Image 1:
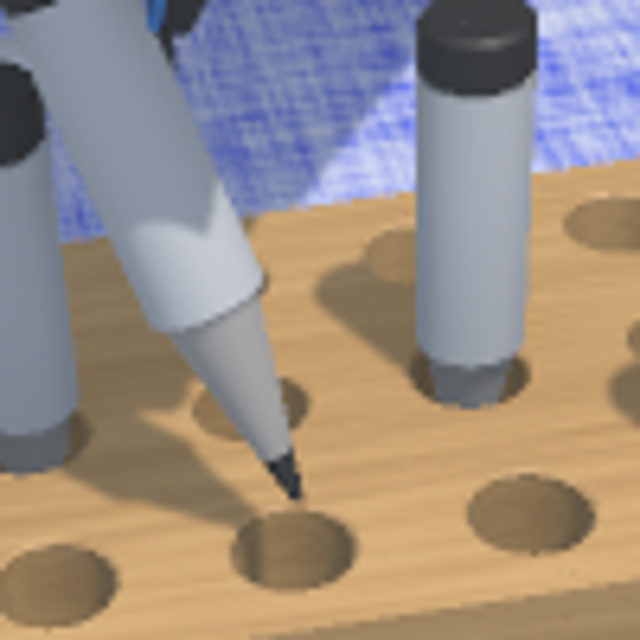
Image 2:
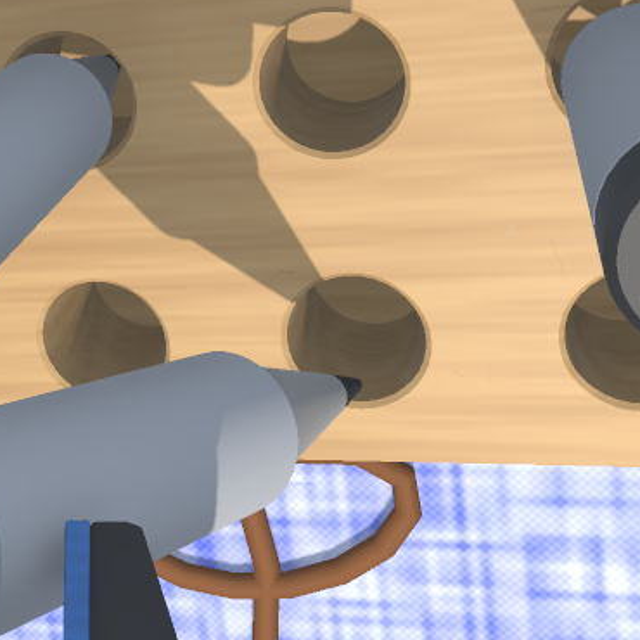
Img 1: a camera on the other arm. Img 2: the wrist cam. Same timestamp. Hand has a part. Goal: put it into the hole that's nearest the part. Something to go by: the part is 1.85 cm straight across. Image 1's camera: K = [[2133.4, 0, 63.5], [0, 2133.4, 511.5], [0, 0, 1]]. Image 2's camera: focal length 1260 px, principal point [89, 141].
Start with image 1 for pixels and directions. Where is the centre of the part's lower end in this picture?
[298, 500]
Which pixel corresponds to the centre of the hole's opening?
[292, 546]
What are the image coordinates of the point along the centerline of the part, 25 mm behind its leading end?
[235, 363]
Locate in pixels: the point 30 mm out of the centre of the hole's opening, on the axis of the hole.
[286, 397]
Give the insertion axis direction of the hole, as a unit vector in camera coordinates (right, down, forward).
[0.10, 0.76, 0.64]
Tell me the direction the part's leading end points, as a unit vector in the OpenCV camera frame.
[0.42, 0.83, 0.36]
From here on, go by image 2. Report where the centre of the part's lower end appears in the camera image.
[355, 384]
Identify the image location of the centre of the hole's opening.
[354, 341]
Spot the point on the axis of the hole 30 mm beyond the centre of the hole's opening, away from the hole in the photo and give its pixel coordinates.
[332, 446]
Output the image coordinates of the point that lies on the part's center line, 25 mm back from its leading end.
[270, 415]
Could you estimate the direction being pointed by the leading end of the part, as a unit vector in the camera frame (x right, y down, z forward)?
[0.59, 0.01, 0.81]
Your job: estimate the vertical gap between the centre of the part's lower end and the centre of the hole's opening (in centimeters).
1.06
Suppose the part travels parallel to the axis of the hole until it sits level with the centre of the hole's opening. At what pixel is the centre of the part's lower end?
[362, 351]
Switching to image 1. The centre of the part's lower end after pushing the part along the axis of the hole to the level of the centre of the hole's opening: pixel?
[300, 551]
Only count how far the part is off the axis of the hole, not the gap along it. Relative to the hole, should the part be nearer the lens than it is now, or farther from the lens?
Farther
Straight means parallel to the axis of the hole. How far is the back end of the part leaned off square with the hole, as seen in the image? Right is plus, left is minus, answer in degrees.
-20°
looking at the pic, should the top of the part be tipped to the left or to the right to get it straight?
right
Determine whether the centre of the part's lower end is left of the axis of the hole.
no
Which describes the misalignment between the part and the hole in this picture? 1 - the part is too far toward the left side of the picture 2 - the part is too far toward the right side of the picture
2
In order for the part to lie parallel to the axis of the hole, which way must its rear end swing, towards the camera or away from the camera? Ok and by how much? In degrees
15 degrees towards
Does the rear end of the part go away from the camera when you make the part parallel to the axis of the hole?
no
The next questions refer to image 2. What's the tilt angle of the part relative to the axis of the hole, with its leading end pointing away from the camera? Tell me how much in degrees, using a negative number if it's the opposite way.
13
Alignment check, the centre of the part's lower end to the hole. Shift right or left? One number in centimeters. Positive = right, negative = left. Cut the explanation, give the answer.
-0.14
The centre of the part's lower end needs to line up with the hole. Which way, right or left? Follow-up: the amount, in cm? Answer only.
0.14 cm left
